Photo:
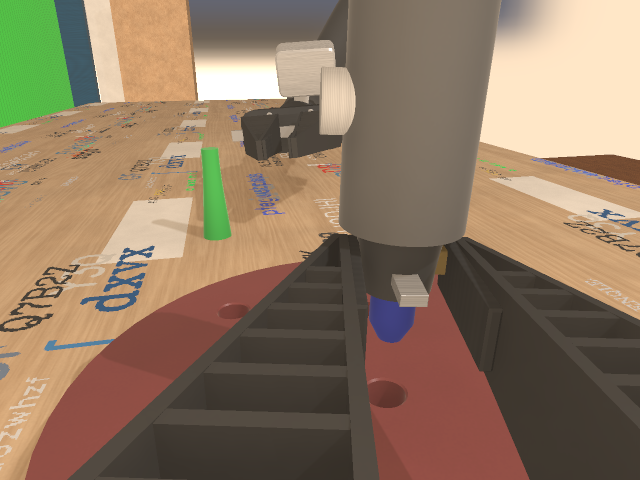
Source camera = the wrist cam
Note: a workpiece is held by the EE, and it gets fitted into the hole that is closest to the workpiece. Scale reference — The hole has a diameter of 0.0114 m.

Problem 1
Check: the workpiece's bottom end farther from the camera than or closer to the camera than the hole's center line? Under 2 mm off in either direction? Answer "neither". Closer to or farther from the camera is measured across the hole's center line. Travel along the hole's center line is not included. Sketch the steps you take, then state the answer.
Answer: Tip at [389, 335], hole at [384, 392]
Gap along the axis ≈ 21.1 mm
Pushed straight in, it lands at [386, 404]
Its miss has a component of 12.6 px closer to the camera
Scale that way ≈ 2.51 px/mm
Offset = 12.6 / 2.51 = 5.0 mm
So: Closer

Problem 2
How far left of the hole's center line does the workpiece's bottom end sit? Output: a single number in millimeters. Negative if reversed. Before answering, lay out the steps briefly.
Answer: Tip at [389, 335], hole at [384, 392]
Gap along the axis ≈ 21.1 mm
Pushed straight in, it lands at [386, 404]
Its miss has a component of 1.8 px right
Scale that way ≈ 3.79 px/mm
Offset = 1.8 / 3.79 = 0.5 mm
So: -0.5

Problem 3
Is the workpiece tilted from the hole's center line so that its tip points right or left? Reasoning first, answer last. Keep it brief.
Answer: Tip at [389, 335]
50 mm back along its center line: [410, 128]
If it were straight, that would be at [400, 127]
The difference has a component of 9.7 px right
At about 4.92 px/mm, that's 9.7 / 4.92 = 2.0 mm
Its top leans asin(2.0 / 50) = 2° that way, so its tip points left
So: Left

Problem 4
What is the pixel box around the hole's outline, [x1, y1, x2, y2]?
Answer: [364, 378, 405, 406]

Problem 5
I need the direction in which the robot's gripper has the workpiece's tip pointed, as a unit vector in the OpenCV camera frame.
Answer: [-0.03, 0.93, 0.37]

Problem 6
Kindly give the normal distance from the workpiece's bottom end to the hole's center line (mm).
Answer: 5.0
